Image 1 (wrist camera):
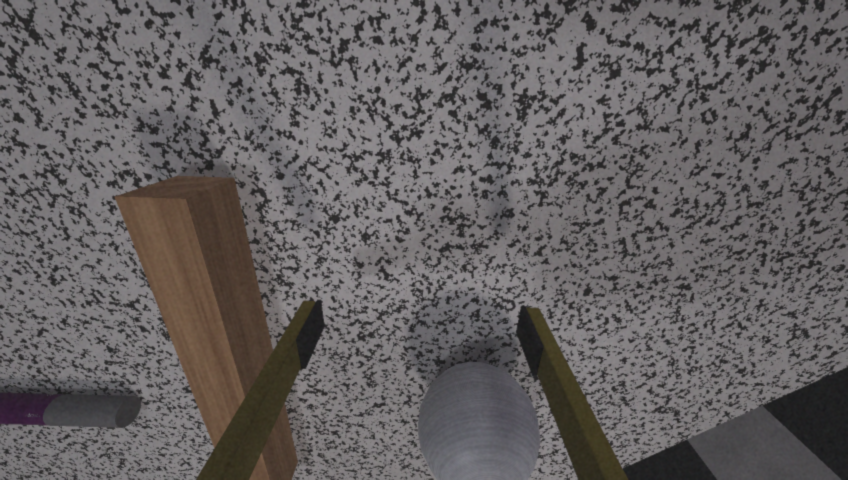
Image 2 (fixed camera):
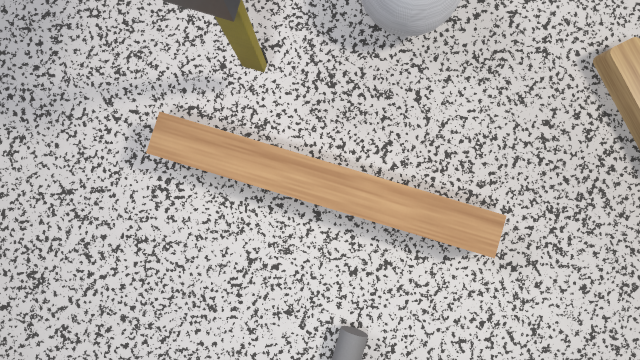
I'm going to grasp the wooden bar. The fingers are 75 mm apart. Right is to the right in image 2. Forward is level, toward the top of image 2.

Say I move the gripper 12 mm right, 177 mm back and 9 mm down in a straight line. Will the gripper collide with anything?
Yes
